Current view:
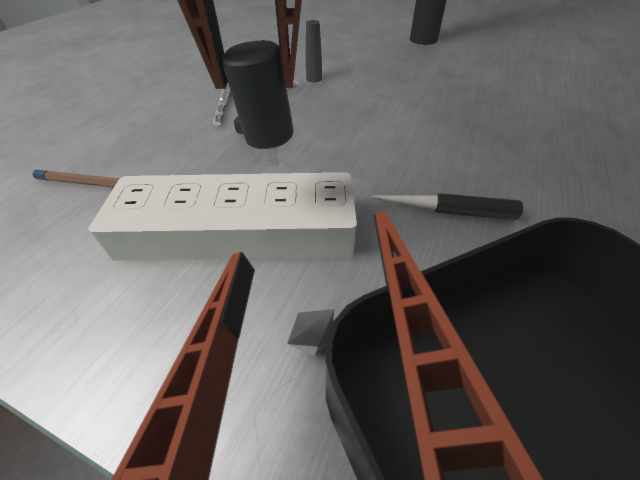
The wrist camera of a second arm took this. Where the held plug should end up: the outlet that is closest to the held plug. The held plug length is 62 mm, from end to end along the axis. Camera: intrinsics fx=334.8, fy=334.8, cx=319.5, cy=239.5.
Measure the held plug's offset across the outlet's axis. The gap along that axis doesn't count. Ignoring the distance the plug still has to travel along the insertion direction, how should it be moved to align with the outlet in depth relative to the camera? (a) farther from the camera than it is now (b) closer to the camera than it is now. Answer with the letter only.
a
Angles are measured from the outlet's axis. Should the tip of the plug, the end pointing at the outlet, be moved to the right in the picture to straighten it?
No
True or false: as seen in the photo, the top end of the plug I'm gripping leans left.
True
